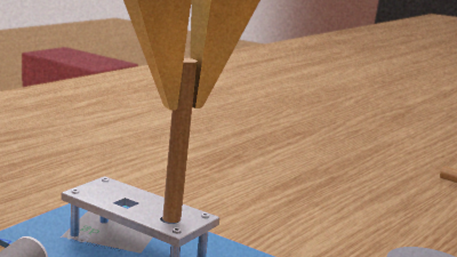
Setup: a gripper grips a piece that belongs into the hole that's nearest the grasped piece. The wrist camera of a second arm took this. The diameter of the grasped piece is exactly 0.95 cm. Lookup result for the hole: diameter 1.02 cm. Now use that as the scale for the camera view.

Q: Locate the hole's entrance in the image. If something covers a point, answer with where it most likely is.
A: (169, 219)
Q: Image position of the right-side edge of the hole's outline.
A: (179, 220)
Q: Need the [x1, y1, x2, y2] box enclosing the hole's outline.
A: [160, 215, 179, 223]
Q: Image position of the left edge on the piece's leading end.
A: (162, 217)
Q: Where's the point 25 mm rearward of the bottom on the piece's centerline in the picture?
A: (176, 173)
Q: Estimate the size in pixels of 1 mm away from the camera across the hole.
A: 0.8
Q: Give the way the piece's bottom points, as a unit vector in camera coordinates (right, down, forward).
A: [-0.05, 0.92, 0.38]
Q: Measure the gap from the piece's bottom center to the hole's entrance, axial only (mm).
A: 1
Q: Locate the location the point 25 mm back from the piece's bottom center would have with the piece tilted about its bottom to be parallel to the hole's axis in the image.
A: (175, 172)
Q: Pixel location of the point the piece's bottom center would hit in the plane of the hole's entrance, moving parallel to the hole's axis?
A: (171, 221)
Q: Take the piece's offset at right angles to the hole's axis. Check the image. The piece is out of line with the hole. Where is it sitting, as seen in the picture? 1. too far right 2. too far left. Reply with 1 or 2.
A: 1
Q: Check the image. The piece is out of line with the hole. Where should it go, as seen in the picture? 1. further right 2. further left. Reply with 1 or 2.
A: 2
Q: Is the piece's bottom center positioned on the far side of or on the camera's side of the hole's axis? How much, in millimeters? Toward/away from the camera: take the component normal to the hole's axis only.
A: 2 mm to the camera's side
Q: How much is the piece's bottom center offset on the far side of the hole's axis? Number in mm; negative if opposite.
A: -2
